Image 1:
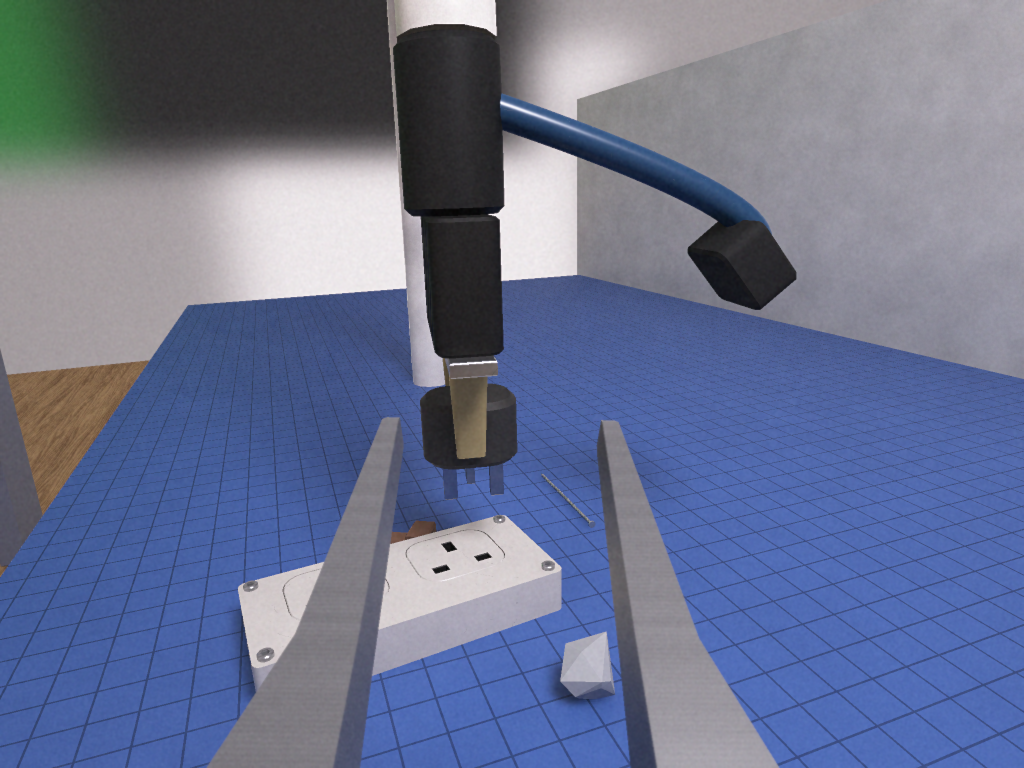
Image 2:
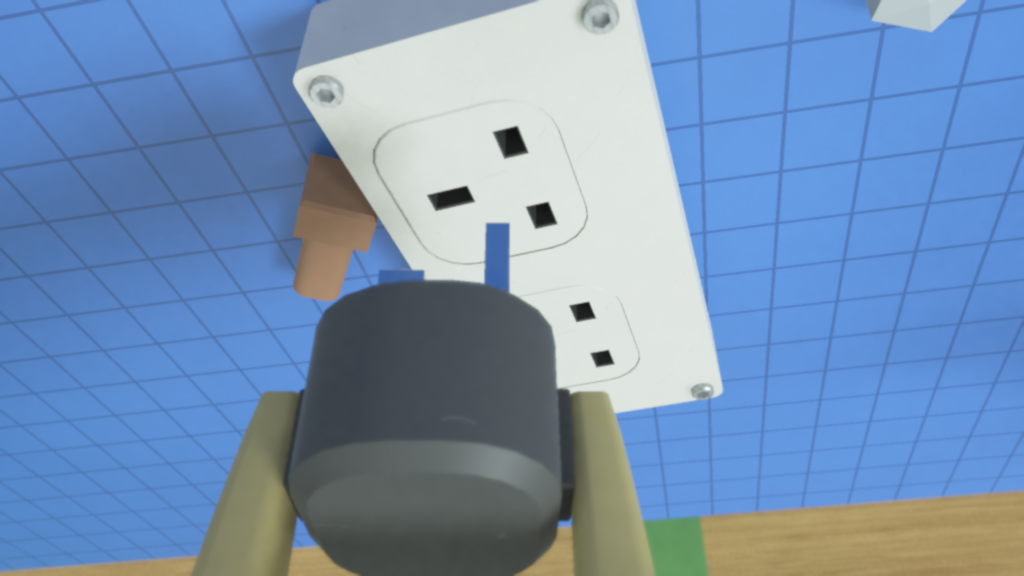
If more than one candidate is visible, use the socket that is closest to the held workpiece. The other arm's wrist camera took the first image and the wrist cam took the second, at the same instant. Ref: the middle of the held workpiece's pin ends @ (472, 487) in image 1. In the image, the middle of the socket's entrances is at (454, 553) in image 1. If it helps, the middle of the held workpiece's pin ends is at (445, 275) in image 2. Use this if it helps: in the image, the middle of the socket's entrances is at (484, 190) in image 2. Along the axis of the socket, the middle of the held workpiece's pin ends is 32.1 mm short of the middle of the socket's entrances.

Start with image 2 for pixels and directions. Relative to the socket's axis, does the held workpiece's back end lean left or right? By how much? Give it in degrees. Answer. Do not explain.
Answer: 0°
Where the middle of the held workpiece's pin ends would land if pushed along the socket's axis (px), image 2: (453, 152)
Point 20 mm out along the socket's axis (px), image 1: (452, 517)

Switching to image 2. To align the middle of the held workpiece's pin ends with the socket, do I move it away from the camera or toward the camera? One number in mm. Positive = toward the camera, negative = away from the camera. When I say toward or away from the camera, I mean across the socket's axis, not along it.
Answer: -10.2

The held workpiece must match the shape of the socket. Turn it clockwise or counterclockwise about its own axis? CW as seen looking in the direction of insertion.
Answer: Counterclockwise
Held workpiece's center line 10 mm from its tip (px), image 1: (471, 468)
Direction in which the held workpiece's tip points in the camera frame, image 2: [0.00, -0.78, 0.63]

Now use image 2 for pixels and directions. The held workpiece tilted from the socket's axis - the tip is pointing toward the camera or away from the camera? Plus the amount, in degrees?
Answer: 0°
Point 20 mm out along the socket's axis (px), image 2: (482, 262)
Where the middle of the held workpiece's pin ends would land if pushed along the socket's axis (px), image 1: (474, 545)
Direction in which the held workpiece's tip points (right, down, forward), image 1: [0.03, 0.96, 0.28]

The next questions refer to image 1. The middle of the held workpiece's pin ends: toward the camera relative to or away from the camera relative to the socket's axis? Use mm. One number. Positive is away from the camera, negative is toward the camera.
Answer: 6.7
